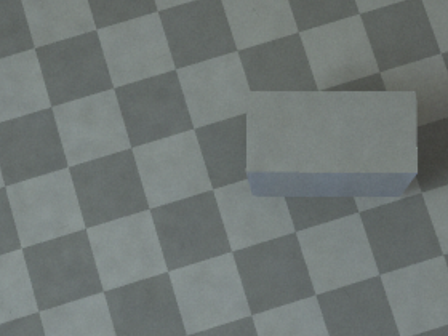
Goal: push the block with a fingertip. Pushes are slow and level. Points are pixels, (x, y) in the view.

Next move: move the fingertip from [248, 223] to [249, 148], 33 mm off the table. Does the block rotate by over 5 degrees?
Yes.
